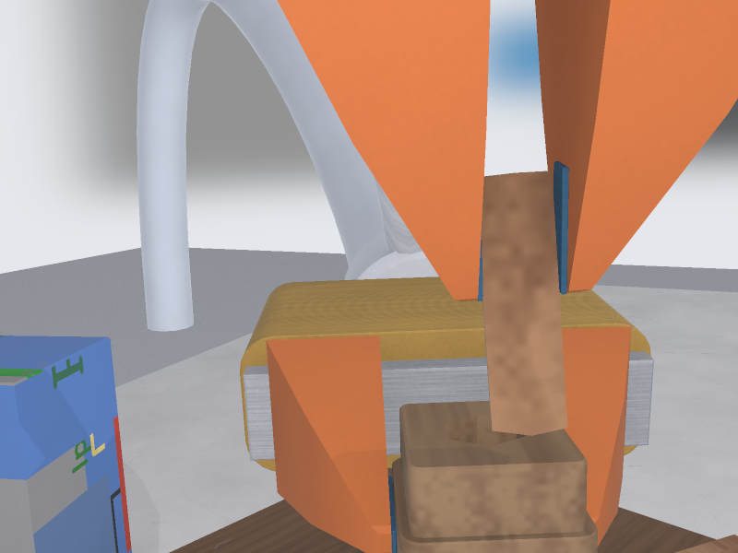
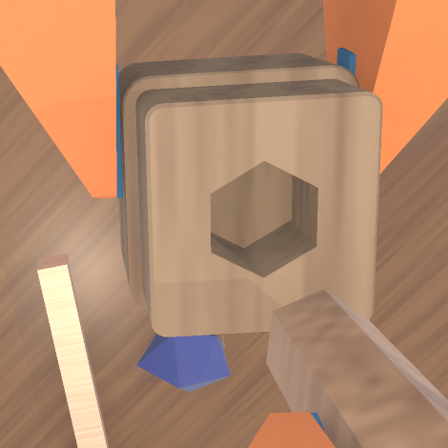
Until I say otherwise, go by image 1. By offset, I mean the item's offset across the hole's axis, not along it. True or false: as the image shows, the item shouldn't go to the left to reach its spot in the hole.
False

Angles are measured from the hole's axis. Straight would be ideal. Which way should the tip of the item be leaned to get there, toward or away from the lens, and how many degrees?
Away from the lens, 5°

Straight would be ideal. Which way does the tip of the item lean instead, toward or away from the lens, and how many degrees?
Toward the lens, 5°

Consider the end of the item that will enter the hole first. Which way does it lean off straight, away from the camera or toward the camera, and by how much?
Toward the camera, 5°

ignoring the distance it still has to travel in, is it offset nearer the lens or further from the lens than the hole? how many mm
nearer the lens, 10 mm

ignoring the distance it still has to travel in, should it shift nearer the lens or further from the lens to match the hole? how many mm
further from the lens, 10 mm

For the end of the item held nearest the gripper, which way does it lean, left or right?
left

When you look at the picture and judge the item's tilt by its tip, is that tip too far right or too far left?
The tip is too far right.

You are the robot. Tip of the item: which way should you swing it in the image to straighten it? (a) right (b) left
b
